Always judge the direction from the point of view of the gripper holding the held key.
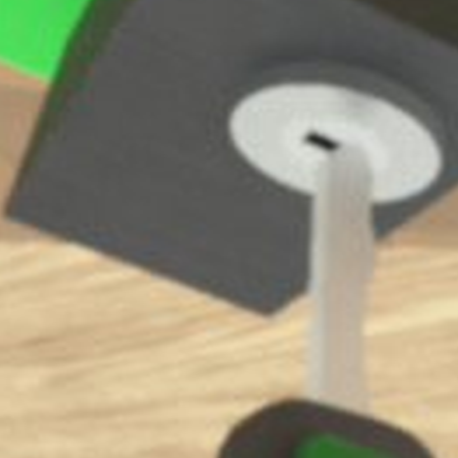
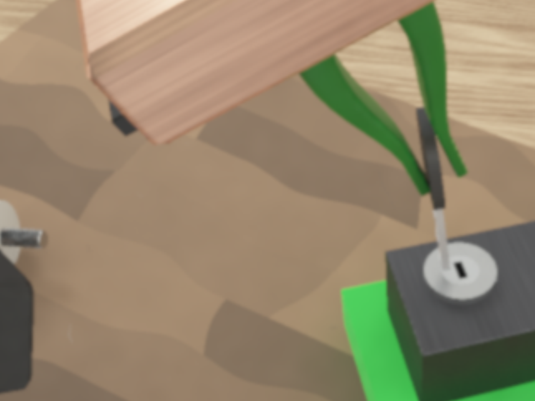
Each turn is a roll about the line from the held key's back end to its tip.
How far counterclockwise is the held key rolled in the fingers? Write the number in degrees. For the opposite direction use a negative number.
-5
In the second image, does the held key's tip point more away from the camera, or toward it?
Away
